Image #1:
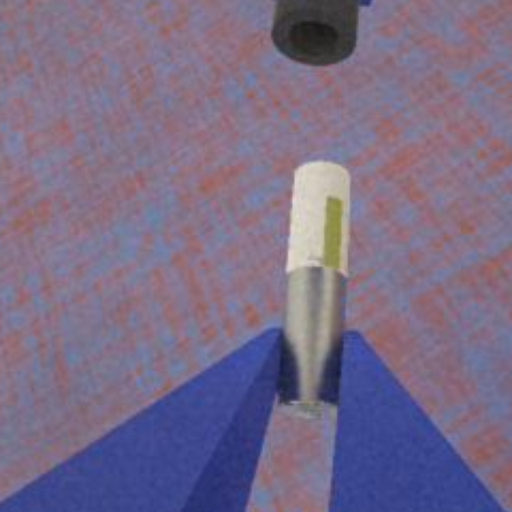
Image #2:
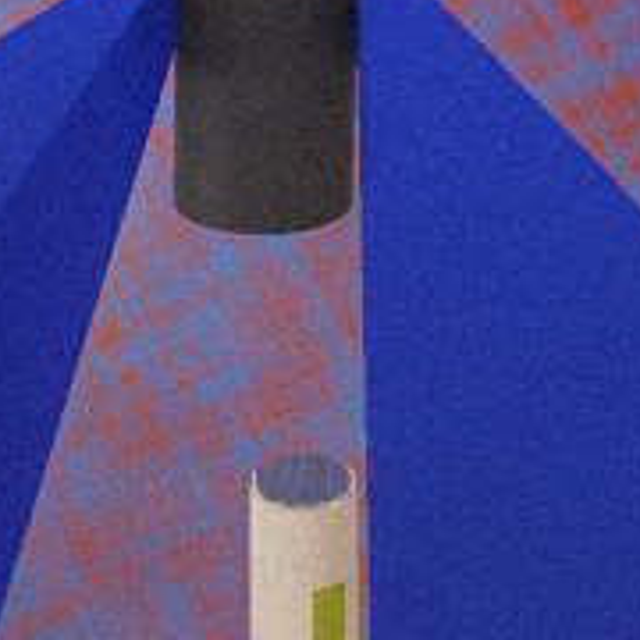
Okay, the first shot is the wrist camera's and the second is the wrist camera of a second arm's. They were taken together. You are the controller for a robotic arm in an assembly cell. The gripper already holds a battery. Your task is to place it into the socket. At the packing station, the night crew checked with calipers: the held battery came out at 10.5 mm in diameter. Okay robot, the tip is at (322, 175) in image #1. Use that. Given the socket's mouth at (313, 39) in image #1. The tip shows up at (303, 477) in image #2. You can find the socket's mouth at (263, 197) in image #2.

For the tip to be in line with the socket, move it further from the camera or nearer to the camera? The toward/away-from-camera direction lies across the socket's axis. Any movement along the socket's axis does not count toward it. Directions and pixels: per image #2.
nearer
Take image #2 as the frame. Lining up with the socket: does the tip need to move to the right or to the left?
left
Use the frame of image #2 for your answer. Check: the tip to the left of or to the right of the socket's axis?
right
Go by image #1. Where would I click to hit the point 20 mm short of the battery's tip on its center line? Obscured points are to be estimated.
(317, 272)
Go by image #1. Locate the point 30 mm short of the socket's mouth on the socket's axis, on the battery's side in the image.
(299, 171)
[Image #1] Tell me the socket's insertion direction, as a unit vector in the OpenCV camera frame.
[0.07, -0.92, 0.39]
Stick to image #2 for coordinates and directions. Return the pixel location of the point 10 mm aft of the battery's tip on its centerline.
(304, 584)
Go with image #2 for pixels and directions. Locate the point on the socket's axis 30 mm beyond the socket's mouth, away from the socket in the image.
(258, 511)
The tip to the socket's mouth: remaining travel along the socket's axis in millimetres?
28.7 mm
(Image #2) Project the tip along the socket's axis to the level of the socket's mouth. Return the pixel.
(308, 186)
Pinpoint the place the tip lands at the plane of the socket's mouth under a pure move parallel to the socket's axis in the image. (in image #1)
(334, 51)
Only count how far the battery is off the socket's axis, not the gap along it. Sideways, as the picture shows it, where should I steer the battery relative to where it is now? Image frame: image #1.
Further left
